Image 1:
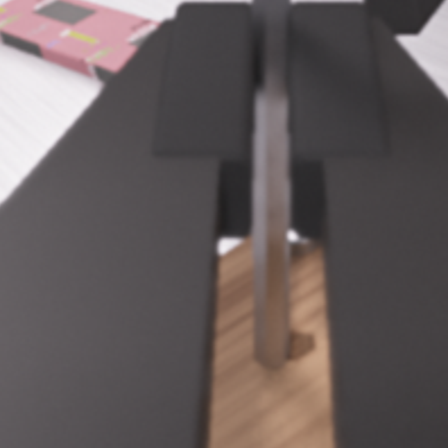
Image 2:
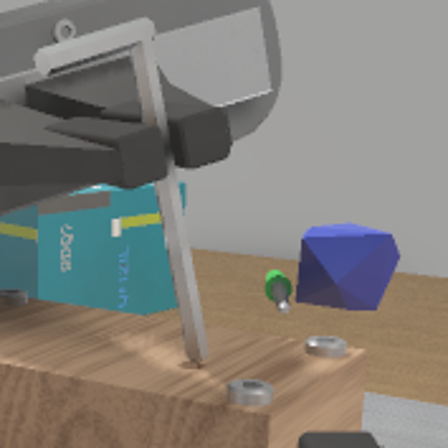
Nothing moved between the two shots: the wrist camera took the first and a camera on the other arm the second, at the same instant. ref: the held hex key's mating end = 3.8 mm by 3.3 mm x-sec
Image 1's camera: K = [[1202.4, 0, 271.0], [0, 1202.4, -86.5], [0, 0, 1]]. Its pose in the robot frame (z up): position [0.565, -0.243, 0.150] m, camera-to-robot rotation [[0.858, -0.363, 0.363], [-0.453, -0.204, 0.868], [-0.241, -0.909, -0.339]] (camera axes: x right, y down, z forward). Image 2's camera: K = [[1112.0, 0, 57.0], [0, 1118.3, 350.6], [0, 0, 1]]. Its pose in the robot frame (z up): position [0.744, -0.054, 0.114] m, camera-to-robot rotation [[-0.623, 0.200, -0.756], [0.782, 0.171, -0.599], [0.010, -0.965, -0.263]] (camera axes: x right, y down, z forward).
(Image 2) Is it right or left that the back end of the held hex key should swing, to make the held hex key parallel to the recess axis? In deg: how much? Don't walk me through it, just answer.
12° right
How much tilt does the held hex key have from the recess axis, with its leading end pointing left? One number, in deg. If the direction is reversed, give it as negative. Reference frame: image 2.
-12
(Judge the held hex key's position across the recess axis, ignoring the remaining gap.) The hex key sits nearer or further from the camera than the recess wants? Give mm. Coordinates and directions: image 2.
Further, 3.0 mm.
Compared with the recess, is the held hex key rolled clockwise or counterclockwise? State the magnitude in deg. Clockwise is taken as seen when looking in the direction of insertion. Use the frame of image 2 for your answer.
19° clockwise
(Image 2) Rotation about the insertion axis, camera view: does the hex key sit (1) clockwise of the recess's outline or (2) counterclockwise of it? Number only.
1
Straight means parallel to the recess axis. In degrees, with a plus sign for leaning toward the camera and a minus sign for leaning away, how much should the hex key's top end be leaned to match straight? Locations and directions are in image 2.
-7°
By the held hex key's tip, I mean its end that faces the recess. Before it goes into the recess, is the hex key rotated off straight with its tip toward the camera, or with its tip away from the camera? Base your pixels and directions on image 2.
It's rotated with its tip away from the camera.
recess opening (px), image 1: [295, 344]
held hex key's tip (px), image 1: [271, 358]
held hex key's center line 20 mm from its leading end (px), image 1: [271, 194]
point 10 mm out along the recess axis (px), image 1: [272, 268]
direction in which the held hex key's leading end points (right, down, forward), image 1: [0.00, 0.93, 0.36]
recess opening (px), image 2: [191, 365]
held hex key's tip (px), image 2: [198, 357]
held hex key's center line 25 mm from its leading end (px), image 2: [170, 208]
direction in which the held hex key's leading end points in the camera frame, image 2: [0.21, 0.92, 0.34]
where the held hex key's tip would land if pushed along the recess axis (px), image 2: [198, 360]
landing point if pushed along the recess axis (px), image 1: [272, 362]
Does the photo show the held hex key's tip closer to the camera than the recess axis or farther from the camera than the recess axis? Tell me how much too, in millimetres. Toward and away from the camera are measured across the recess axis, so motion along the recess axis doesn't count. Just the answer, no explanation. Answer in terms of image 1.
1.4 mm closer
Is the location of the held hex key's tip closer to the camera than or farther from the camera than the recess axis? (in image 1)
closer
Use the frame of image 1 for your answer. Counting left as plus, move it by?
-2.8 mm
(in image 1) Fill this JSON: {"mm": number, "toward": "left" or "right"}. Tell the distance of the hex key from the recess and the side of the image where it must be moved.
{"mm": 2.8, "toward": "right"}
